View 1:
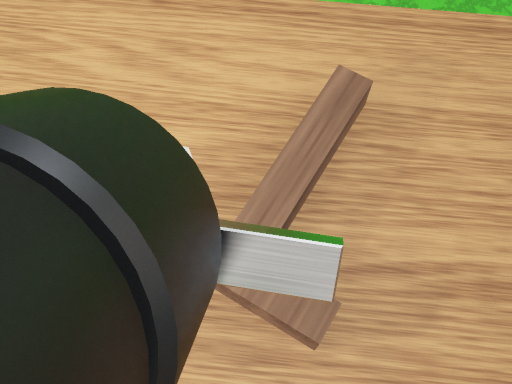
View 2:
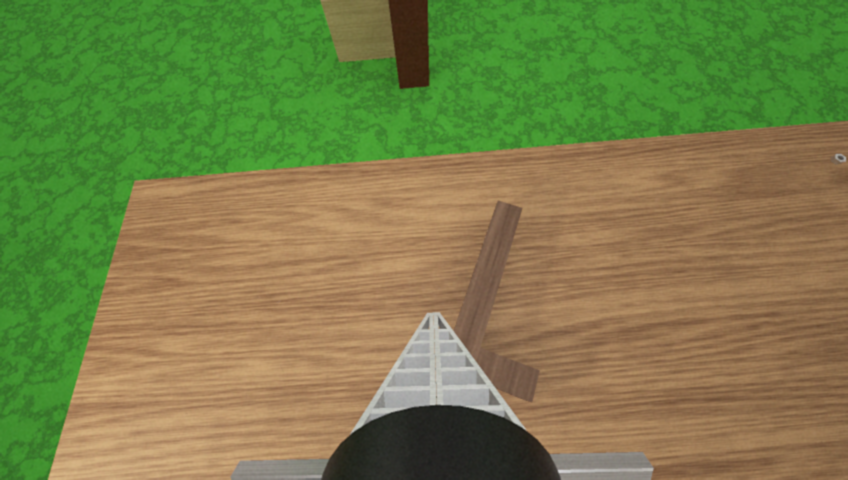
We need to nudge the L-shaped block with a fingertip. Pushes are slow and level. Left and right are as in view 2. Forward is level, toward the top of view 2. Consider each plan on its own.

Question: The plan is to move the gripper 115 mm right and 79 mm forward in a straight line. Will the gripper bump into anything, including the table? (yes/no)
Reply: no

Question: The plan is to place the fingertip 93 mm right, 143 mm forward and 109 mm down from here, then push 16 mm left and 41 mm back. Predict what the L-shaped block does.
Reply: It slides along with almost no turn.

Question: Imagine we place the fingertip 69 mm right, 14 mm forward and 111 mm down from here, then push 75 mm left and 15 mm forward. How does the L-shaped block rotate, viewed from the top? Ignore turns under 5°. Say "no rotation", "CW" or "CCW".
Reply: CW

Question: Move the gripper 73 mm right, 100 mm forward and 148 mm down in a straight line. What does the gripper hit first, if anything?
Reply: The L-shaped block

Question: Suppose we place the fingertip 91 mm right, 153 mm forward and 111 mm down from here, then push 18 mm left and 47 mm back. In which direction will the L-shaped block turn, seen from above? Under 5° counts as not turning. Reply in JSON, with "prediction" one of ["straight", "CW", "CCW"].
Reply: {"prediction": "straight"}

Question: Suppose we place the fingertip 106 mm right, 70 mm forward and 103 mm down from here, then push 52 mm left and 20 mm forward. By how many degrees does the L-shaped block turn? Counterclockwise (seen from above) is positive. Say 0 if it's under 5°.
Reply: 14

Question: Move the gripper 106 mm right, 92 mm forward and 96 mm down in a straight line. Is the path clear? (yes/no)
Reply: yes

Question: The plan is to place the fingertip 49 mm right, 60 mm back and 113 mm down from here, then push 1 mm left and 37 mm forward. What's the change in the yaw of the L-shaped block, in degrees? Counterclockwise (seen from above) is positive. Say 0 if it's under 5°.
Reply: 0

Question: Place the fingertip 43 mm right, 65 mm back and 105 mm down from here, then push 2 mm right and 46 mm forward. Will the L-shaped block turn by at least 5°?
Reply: No
